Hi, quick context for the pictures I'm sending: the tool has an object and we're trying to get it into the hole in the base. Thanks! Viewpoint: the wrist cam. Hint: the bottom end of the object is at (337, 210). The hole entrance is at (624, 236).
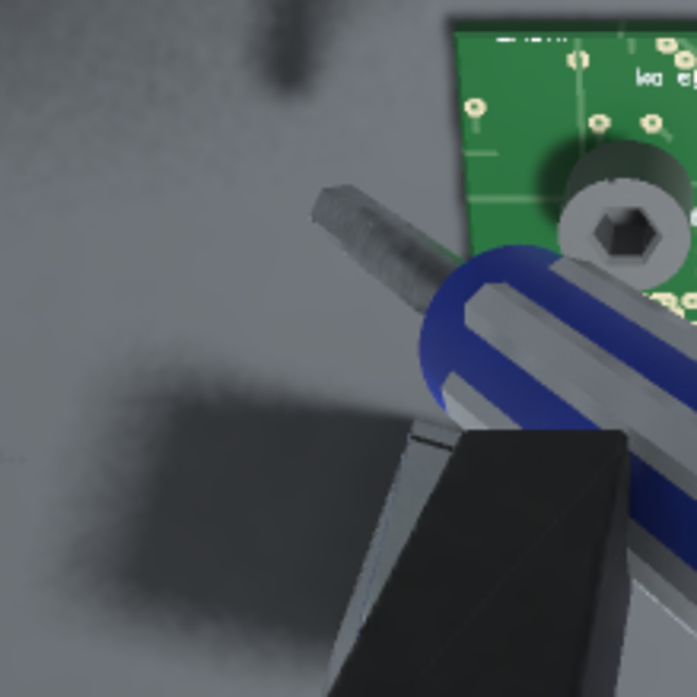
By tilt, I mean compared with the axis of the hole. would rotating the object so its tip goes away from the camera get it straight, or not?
no

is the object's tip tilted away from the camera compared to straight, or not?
yes

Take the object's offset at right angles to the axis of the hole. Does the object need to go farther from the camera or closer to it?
Farther from the camera, by 1.6 mm.

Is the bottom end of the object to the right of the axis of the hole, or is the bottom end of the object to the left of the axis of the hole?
left

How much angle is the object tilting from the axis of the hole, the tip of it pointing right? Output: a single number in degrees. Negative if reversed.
-22.4
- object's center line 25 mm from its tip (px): (428, 276)
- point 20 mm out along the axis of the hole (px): (607, 357)
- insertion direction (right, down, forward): [0.00, -0.44, 0.90]
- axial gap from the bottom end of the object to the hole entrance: 0.0095 m
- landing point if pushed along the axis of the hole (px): (357, 158)
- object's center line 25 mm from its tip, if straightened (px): (278, 373)
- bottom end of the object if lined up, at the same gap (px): (616, 290)
